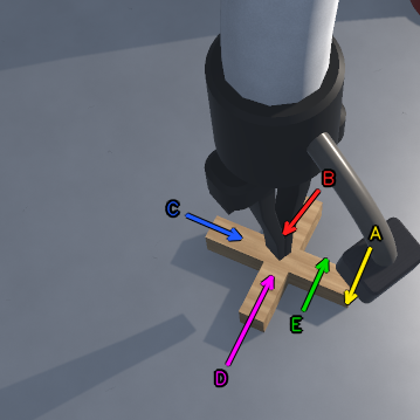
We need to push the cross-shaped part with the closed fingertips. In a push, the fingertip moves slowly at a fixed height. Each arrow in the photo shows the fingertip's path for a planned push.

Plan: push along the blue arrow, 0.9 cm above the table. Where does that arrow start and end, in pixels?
From (187, 215) to (239, 238)

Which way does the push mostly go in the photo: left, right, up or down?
right

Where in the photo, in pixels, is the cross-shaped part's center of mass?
(281, 261)

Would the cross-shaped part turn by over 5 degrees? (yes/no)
no
